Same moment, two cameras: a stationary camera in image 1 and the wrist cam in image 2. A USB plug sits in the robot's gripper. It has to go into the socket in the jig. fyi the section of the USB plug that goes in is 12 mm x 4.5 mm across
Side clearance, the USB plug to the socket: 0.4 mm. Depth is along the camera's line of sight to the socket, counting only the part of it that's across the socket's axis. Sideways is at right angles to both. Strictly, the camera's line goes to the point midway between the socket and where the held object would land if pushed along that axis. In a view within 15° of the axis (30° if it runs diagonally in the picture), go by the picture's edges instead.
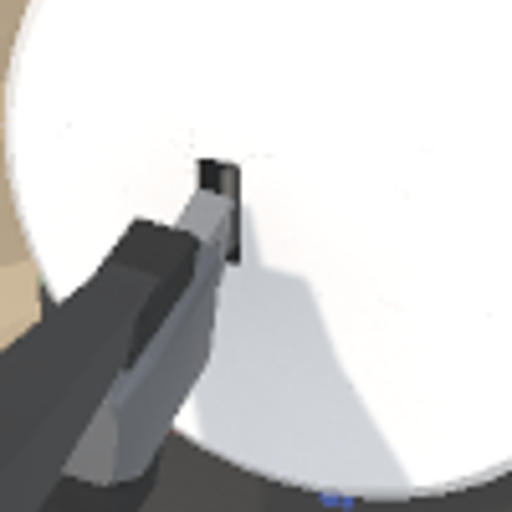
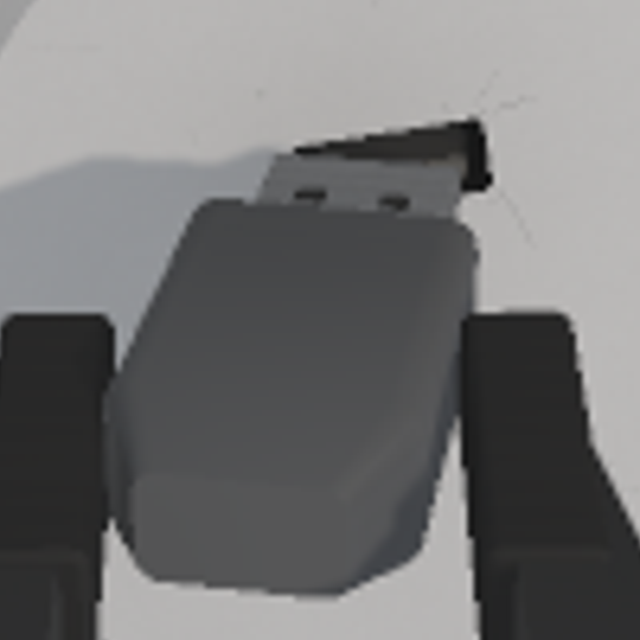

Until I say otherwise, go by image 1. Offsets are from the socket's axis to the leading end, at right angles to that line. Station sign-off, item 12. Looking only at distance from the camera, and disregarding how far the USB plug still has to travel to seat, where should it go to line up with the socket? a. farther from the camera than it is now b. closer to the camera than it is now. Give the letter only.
b

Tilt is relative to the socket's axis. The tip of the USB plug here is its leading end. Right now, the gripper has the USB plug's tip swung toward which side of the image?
Left

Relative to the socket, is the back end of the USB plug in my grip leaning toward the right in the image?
Yes

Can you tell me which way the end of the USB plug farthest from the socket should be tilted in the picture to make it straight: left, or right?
Left

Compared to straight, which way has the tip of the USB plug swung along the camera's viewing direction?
Toward the camera

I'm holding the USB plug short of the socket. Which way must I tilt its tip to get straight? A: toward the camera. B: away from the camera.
B

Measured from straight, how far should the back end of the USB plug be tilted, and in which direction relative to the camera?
8.1°, toward the camera

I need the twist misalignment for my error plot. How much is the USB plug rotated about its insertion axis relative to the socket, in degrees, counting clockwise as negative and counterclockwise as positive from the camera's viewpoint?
-9.9°

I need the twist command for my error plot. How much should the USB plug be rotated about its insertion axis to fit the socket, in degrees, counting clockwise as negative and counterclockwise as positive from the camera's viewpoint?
9.9°
